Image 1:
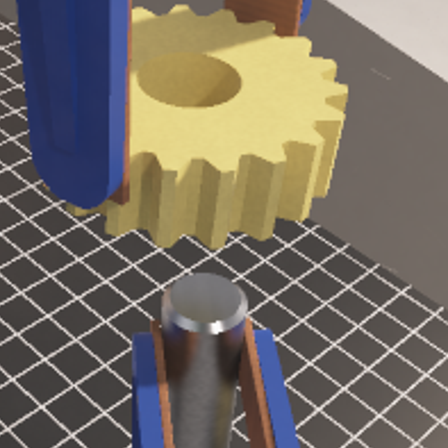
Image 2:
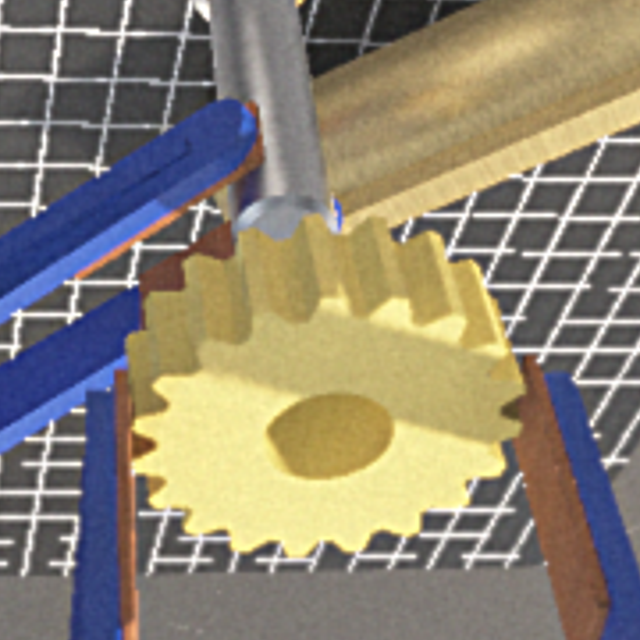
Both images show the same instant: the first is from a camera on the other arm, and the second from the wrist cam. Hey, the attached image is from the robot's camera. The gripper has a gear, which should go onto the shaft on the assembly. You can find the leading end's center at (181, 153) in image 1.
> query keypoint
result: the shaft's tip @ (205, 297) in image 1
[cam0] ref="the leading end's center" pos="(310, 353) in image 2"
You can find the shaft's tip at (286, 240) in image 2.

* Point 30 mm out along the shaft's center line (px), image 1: (220, 129)
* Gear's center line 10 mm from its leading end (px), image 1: (188, 89)
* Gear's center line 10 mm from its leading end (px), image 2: (325, 426)
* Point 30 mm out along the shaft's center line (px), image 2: (313, 433)
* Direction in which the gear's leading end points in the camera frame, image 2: [-0.06, -0.68, 0.73]
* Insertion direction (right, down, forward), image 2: [-0.01, -0.67, 0.74]
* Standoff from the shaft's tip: 23.8 mm
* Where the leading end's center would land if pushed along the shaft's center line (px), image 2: (288, 204)
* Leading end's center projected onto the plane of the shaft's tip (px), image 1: (173, 281)
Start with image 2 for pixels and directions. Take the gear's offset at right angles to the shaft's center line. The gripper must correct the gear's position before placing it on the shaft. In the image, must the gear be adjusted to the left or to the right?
To the left
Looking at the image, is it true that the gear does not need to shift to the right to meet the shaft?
Yes
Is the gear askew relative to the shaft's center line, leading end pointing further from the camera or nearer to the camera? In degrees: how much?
1 degree nearer
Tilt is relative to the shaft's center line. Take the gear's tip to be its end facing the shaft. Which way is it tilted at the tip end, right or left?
left
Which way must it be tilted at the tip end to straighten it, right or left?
right
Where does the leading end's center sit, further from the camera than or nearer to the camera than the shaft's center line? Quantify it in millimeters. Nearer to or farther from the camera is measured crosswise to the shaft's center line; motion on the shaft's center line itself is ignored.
5.4 mm nearer
